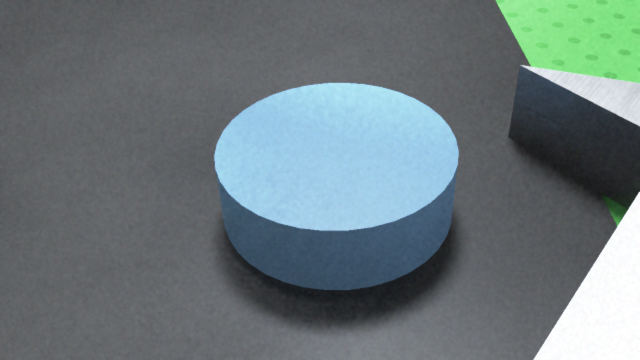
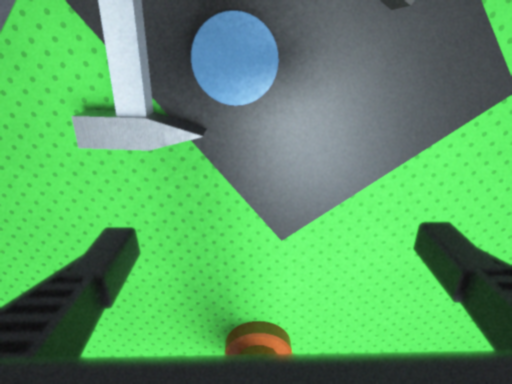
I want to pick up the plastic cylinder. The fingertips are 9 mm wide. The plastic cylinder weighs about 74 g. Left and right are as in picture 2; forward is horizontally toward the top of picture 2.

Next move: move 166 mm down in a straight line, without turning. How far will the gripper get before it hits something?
All the way
